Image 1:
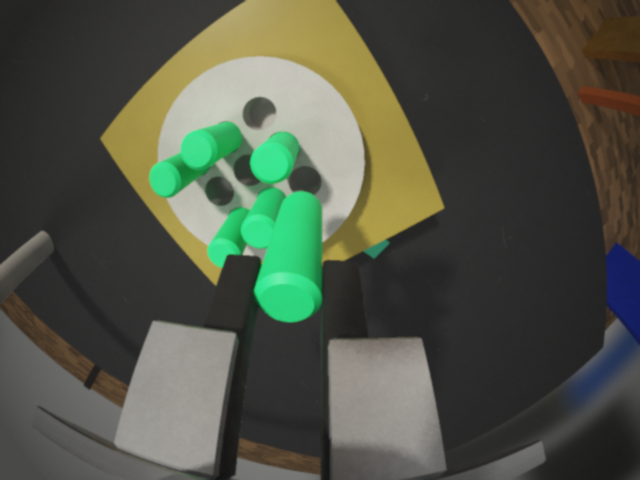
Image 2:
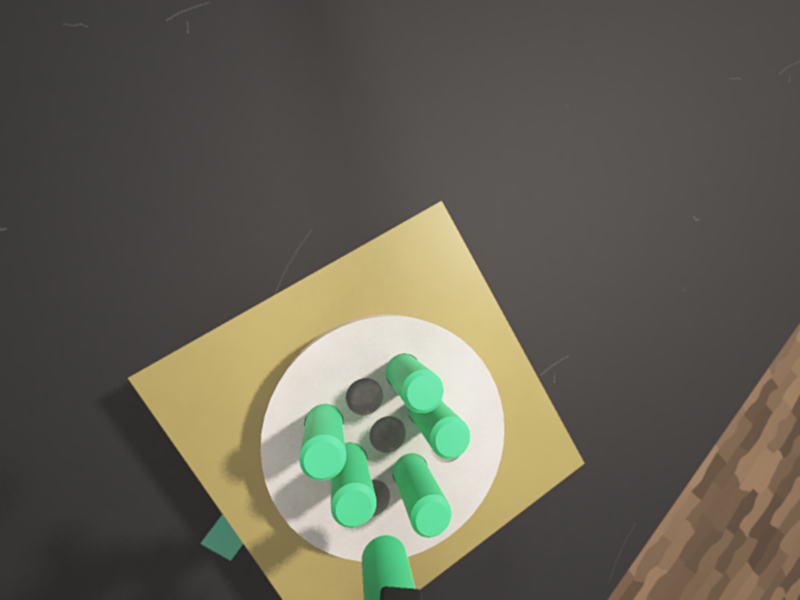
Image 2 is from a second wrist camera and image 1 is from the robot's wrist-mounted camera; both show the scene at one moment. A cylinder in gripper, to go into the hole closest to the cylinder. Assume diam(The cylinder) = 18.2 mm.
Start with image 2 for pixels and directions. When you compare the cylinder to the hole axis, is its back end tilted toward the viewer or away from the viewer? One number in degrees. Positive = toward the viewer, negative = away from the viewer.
+2.0
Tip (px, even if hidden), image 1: x=301, y=209
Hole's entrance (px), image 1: x=305, y=182
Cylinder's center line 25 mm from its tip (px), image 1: x=296, y=238
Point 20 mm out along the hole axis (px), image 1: x=303, y=193
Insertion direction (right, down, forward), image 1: [-0.01, -0.49, 0.87]
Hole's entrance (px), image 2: x=371, y=498
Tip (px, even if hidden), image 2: x=383, y=554
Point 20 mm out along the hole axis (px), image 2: x=377, y=522
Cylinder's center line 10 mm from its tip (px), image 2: x=386, y=572
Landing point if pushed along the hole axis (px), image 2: x=371, y=498
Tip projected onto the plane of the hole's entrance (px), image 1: x=305, y=182
